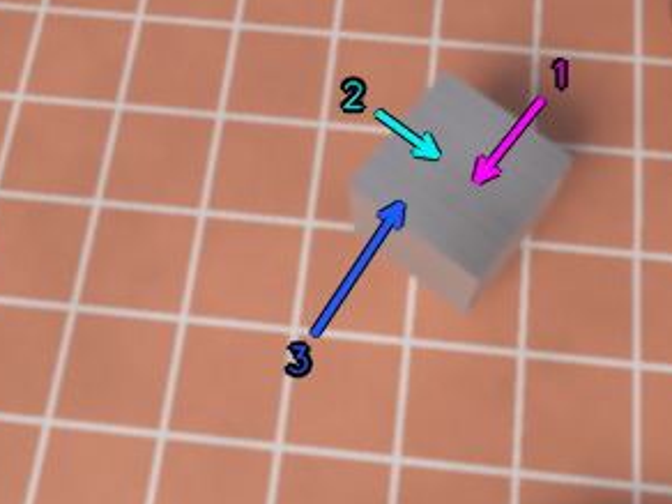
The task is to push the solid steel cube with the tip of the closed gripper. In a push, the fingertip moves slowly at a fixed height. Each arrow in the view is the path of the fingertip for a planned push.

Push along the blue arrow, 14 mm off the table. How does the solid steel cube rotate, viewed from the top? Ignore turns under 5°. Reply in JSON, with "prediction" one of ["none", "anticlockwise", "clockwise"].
{"prediction": "clockwise"}

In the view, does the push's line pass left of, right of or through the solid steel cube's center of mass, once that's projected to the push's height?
Left of it

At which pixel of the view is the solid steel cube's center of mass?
(455, 197)

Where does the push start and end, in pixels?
From (314, 333) to (399, 205)
